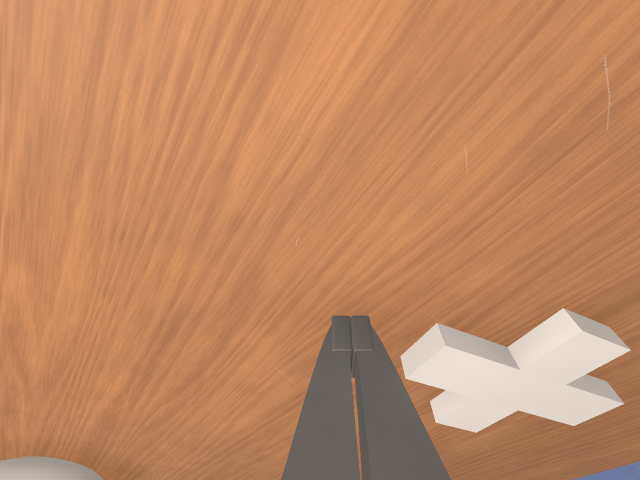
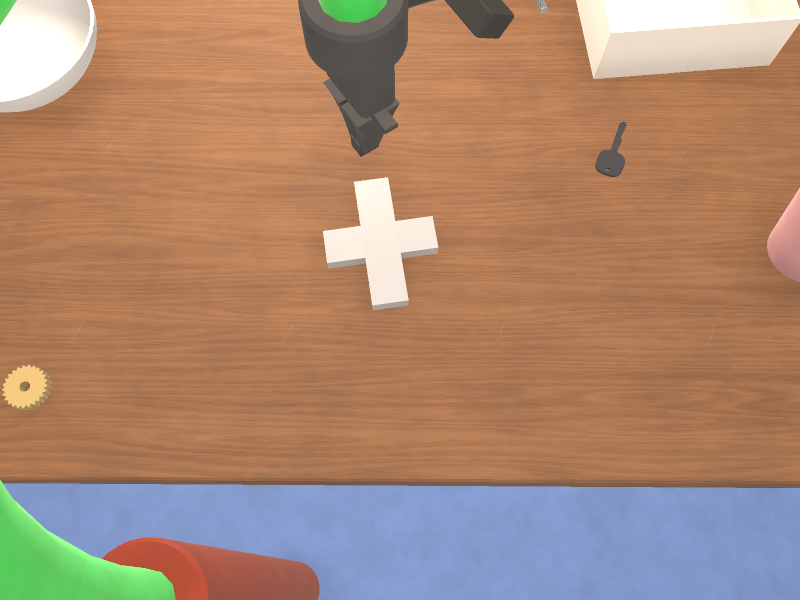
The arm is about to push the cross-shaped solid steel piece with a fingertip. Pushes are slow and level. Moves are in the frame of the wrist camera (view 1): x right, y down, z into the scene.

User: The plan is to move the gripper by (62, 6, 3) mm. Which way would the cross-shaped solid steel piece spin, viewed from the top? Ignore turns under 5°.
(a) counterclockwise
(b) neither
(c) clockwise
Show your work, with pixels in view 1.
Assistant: The push goes from (349, 329) to (487, 340).
In view 1, it goes mostly right.
The center of mass is at (513, 380).
The push's line passes above the center of mass.
Pushing right, above the center of mass, turns it clockwise.
Answer: c

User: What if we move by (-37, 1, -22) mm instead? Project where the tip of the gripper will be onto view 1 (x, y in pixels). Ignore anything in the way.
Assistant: (252, 350)

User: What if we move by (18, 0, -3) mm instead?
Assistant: (391, 331)

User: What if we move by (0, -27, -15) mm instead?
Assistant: (353, 270)
